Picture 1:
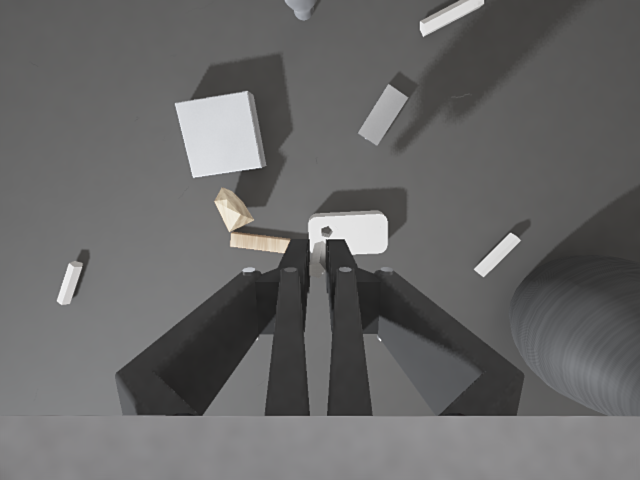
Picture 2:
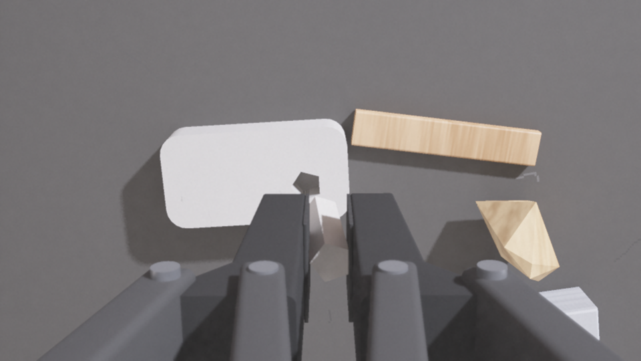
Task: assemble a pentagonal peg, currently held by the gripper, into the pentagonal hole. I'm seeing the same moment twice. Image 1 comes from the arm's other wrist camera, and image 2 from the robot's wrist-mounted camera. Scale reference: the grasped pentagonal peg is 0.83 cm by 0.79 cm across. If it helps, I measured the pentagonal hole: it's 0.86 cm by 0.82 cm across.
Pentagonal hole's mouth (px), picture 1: [326, 231]
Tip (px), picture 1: [320, 247]
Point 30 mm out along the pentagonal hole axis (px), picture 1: [326, 245]
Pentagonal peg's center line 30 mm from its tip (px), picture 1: [317, 266]
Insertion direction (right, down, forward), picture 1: [0.03, -0.27, 0.96]
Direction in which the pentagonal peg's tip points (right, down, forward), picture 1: [0.08, -0.28, 0.96]
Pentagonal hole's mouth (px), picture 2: [306, 185]
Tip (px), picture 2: [320, 212]
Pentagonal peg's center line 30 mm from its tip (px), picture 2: [329, 254]
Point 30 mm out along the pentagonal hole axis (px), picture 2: [306, 218]
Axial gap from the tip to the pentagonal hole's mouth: 29.2 mm
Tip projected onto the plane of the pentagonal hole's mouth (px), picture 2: [319, 181]
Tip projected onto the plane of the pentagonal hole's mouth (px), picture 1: [321, 233]

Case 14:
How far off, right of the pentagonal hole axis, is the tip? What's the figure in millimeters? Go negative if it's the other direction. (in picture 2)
3.6

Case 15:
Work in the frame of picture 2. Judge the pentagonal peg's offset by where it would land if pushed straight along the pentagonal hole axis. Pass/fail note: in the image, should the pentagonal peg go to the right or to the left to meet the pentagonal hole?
To the left

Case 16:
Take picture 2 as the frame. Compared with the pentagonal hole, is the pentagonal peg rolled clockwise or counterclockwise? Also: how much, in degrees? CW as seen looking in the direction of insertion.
Clockwise, 3 degrees

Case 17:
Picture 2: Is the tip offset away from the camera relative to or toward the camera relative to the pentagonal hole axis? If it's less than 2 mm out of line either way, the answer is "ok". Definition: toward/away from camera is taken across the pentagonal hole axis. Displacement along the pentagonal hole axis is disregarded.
ok

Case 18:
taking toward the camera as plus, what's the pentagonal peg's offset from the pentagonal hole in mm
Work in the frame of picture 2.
+1.3 mm

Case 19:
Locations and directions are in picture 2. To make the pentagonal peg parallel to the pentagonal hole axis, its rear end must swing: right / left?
Left

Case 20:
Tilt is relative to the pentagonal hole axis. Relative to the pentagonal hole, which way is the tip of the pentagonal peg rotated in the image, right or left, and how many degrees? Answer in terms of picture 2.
Left, 3 degrees

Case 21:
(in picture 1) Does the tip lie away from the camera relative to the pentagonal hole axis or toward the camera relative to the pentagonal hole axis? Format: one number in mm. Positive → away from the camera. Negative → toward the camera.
1.4

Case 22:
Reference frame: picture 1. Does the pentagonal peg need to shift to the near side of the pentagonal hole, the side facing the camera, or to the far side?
near
